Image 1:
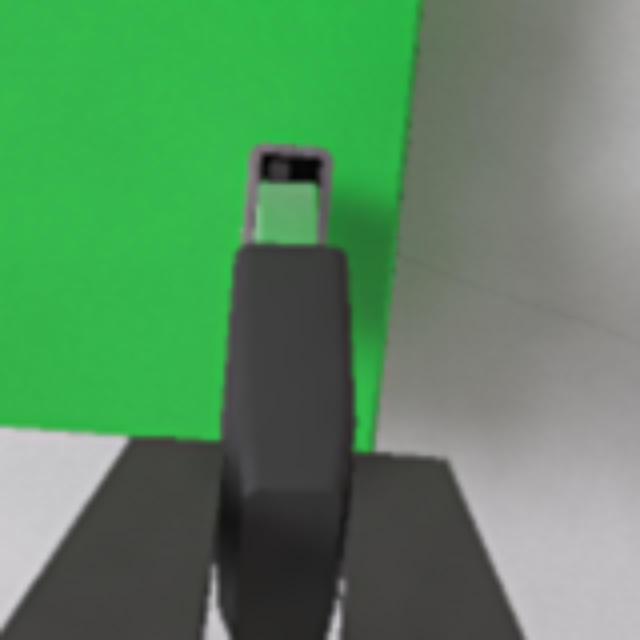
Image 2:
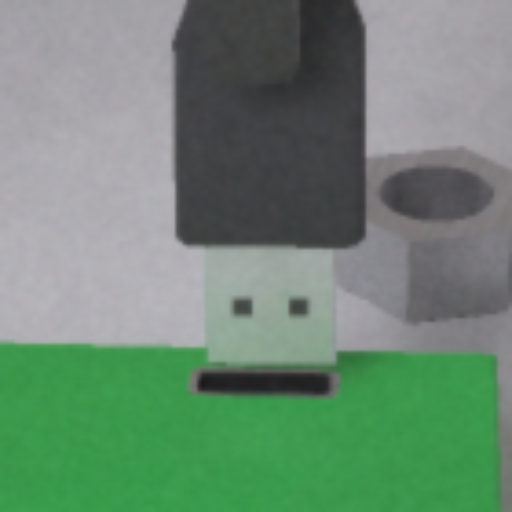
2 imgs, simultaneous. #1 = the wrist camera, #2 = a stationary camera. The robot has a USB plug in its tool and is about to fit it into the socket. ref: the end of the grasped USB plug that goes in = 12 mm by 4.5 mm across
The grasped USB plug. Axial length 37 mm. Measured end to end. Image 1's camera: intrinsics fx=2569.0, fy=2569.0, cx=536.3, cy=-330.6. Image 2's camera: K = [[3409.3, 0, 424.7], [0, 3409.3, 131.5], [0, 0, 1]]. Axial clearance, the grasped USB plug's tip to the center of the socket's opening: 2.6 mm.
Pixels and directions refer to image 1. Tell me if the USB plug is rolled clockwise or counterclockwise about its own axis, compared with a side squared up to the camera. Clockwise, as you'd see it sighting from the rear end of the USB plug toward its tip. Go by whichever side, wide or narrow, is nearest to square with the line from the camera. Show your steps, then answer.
Across its tip, its midline runs from [253, 247] to [311, 250]
Square to the camera, that would run from [253, 249] to [311, 247]
So it's rolled about 5° clockwise
Answer: clockwise
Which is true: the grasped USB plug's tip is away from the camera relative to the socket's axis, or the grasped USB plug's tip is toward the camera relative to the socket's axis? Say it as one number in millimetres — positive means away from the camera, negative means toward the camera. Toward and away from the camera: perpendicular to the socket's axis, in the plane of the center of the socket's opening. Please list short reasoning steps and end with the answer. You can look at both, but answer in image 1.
Image 1: tip at [282, 248], socket at [285, 221]
Image 2: tip at [272, 358], socket at [264, 383]
Let g be the gap along the axis, d the offset away from image 1's camera, and s the offset to the right in image 1
s ≈ 0.0 mm
In image 1 it looks 2.1 mm out along the axis: 0.55 g + 0.83 d = 2.1
In image 2 it looks 2.4 mm out along the axis: 0.92 g - 0.03 d + 0.39 s = 2.4
Solving: g = 2.6 mm, d = 0.8 mm
Answer: 0.8
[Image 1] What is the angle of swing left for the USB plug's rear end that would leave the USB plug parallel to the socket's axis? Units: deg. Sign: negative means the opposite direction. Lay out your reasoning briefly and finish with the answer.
Tip at [282, 248]
30 mm back along its center line: [285, 501]
If it were straight, that would be at [253, 506]
The difference has a component of 31.0 px right
At about 15.01 px/mm, that's 31.0 / 15.01 = 2.1 mm
Its rear end leans asin(2.1 / 30) = 4° that way, so its tip points left
Answer: 4
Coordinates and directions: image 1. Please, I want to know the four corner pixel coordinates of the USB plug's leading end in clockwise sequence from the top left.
[258, 180], [317, 183], [305, 315], [247, 313]
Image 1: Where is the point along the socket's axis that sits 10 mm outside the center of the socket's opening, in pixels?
[277, 297]
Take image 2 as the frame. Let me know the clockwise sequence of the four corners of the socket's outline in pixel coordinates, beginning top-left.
[199, 371], [331, 374], [329, 395], [196, 392]
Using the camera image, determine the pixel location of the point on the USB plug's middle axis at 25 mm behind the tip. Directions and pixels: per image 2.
[270, 99]
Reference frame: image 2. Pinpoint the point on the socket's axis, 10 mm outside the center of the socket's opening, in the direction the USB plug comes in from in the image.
[264, 284]
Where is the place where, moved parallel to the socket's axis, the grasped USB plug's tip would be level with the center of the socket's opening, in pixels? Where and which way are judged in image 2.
[272, 383]
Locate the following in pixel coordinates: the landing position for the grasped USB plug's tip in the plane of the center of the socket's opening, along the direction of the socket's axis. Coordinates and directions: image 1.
[284, 230]
